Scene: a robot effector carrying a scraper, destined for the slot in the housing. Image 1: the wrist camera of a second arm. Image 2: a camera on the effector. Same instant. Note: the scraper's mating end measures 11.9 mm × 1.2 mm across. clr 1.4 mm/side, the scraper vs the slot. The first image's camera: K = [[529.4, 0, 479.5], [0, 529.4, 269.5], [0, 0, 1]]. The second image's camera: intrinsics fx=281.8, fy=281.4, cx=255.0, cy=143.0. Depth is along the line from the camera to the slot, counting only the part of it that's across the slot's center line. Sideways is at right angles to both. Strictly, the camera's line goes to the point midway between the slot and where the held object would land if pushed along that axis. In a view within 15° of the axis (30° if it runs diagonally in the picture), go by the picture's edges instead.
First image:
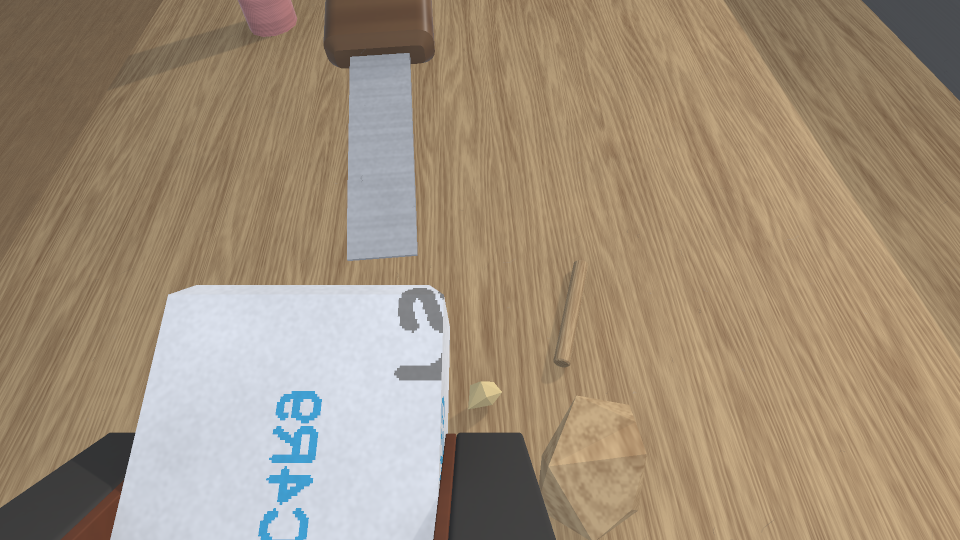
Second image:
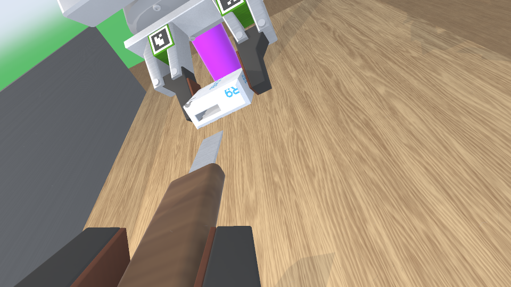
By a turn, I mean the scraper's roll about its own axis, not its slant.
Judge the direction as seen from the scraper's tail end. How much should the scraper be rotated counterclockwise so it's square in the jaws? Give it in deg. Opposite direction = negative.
-26
